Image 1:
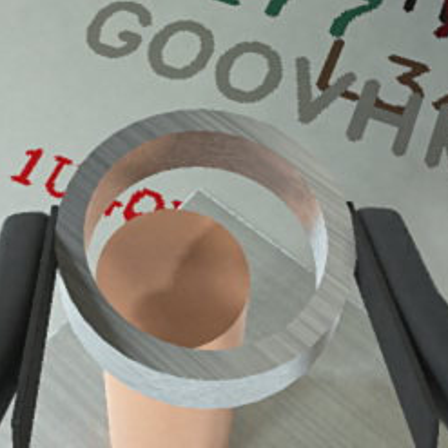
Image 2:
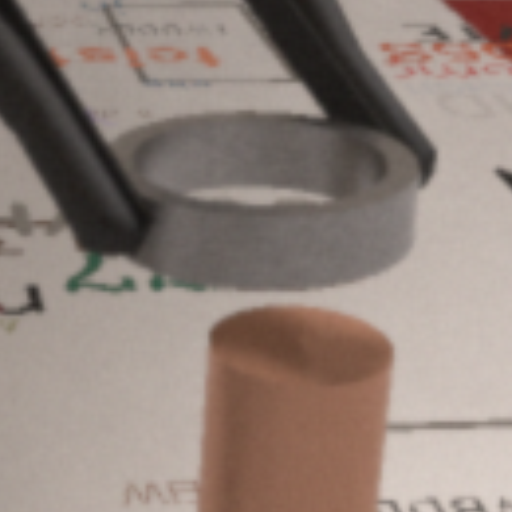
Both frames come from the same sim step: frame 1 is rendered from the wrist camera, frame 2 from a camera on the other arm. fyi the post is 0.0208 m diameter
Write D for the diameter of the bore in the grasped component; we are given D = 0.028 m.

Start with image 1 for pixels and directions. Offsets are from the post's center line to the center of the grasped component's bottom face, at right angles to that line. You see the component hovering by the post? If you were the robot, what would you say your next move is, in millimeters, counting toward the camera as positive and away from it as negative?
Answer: -5.0 mm
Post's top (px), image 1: [172, 275]
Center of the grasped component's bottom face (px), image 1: [201, 265]
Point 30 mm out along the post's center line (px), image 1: [175, 145]
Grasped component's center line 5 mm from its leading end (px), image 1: [203, 245]
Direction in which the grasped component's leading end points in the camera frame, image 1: [-0.02, 0.67, 0.74]
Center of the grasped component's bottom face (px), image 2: [257, 230]
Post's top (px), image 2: [300, 343]
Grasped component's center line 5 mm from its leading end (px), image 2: [258, 188]
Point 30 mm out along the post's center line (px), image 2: [322, 88]
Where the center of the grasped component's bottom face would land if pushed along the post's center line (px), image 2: [249, 331]
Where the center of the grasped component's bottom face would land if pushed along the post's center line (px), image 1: [198, 312]
